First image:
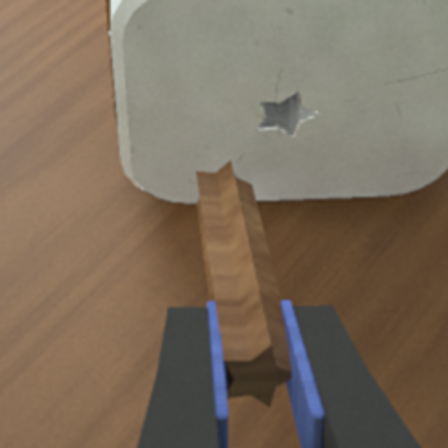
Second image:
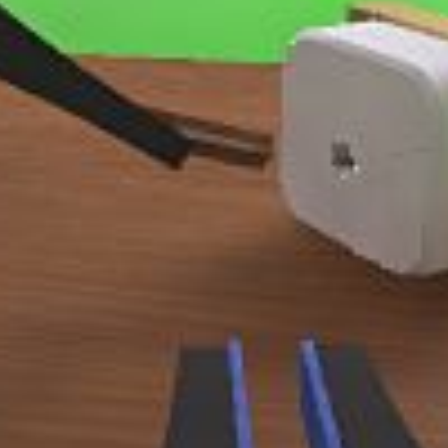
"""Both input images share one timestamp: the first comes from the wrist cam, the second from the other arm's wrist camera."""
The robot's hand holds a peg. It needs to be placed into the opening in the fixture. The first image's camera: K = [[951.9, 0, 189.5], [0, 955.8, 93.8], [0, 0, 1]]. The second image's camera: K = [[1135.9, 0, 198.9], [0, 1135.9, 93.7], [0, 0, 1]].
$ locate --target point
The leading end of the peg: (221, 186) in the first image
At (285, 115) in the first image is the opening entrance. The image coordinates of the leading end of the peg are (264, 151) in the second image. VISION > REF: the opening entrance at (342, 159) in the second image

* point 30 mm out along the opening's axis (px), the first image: (311, 282)
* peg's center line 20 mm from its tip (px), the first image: (236, 268)
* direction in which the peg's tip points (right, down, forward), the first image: [-0.07, -0.42, 0.91]
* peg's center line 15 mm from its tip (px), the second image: (215, 140)
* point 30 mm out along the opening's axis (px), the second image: (234, 183)
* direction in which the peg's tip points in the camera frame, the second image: [0.78, 0.20, 0.59]
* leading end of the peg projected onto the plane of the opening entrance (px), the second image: (314, 141)
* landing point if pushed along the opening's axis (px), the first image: (214, 112)

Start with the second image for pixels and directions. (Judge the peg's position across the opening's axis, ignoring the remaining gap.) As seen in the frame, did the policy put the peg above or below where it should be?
Above

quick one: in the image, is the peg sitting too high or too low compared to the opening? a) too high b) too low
a

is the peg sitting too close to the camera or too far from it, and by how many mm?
too far from the camera, 9.4 mm

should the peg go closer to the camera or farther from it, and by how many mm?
closer to the camera, 9.4 mm

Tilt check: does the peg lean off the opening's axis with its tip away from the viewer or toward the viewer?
away

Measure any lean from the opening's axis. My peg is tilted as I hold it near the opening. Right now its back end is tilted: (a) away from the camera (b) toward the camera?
b

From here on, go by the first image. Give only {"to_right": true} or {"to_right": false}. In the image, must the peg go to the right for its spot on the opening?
{"to_right": true}

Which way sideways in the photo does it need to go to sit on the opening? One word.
right
